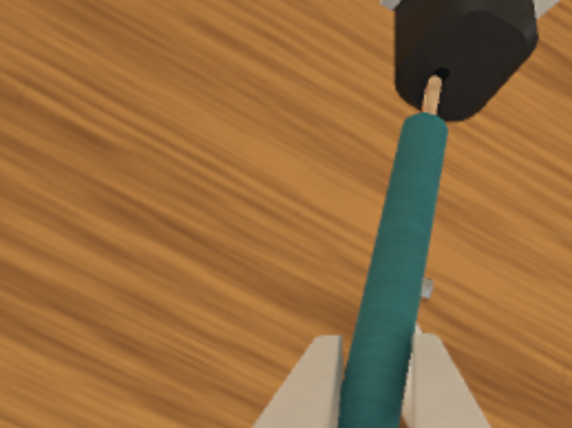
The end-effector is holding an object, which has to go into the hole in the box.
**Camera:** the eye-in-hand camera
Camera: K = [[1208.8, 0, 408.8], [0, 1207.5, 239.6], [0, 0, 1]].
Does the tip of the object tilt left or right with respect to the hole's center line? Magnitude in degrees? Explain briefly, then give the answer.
Tip at (434, 84)
50 mm back along its center line: (371, 395)
If it were straight, that would be at (442, 350)
The difference has a component of 73.9 px left
At about 8.97 px/mm, that's 73.9 / 8.97 = 8.2 mm
Its tail end leans asin(8.2 / 50) = 9° that way, so its tip points right
=> 9 degrees right
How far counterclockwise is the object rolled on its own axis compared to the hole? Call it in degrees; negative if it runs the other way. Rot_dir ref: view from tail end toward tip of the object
20
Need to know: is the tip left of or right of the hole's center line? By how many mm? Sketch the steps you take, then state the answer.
Tip at (434, 84), hole at (438, 77)
Gap along the axis ≈ 0.5 mm
Pushed straight in, it lands at (434, 82)
Its miss has a component of 4.6 px left
Scale that way ≈ 7.19 px/mm
Offset = 4.6 / 7.19 = 0.6 mm
=> 0.6 mm left
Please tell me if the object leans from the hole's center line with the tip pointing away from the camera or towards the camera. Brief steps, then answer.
Tip at (434, 84)
50 mm back along its center line: (371, 395)
If it were straight, that would be at (442, 350)
The difference has a component of 53.0 px away from the camera
At about 5.97 px/mm, that's 53.0 / 5.97 = 8.9 mm
Its tail end leans asin(8.9 / 50) = 10° that way, so its tip points towards the camera
=> Towards
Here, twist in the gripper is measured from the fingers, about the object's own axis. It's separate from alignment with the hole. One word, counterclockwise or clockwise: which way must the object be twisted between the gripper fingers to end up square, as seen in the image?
counterclockwise
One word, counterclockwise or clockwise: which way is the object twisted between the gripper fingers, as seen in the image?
clockwise
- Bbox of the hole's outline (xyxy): [427, 67, 449, 88]
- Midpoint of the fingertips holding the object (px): (377, 351)
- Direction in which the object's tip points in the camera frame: [0.15, -0.79, 0.59]
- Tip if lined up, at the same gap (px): (438, 79)
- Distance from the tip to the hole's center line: 1.0 mm
